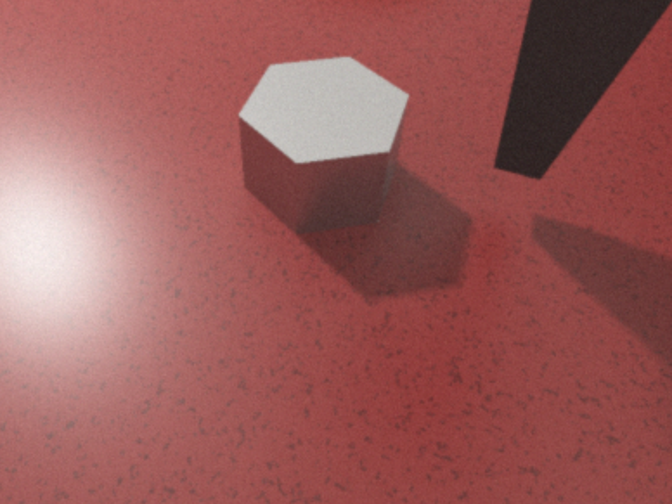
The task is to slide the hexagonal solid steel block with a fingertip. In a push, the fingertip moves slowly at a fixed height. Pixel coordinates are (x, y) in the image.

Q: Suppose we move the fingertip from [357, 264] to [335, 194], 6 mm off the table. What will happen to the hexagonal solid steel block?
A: It slides along with almost no turn.
